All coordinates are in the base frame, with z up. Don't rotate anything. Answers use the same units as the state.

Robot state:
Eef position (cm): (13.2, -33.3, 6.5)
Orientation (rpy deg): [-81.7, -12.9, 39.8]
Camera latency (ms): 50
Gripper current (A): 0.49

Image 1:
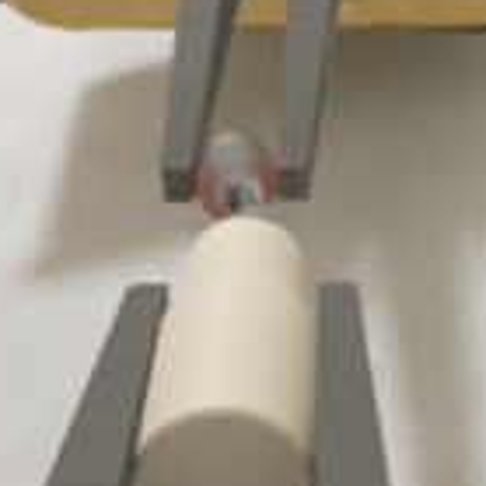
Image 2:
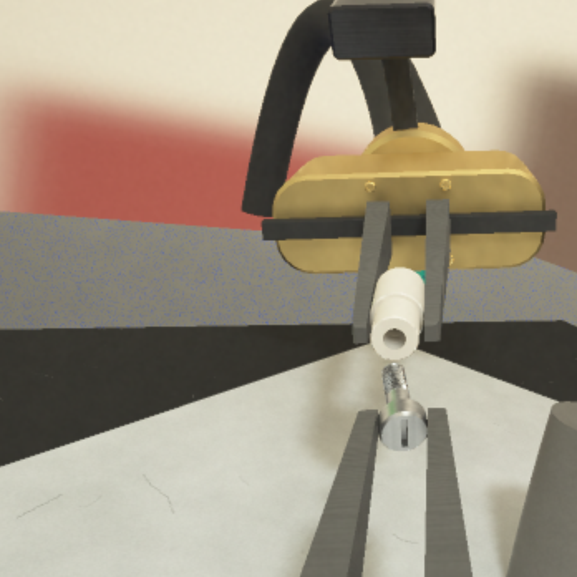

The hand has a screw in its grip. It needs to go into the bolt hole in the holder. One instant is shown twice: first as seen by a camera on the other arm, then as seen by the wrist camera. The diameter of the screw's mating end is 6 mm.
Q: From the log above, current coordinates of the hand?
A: (13.2, -33.3, 6.5)
